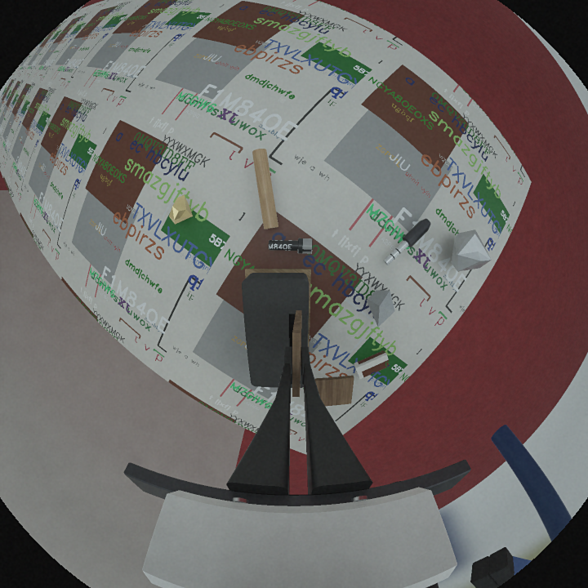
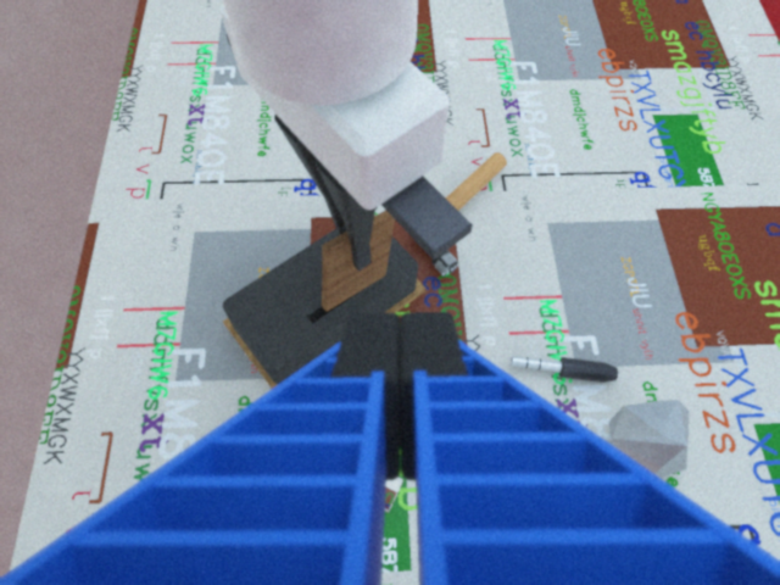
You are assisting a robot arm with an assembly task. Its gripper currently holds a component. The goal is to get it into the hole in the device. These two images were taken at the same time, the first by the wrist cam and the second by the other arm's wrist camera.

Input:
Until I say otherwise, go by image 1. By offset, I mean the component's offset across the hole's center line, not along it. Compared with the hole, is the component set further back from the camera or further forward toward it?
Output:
Further forward

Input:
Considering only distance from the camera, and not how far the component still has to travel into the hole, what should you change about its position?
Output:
Move it farther from the camera

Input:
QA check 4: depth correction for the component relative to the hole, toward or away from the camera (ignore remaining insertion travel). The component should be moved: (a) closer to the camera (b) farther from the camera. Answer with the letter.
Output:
b

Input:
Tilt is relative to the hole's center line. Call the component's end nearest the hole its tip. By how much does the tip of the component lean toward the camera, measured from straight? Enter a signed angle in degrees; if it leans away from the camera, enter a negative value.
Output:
-7°

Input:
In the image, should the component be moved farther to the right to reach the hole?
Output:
No

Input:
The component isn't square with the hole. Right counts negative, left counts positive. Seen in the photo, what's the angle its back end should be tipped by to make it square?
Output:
-2°

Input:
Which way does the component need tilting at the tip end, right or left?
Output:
Left
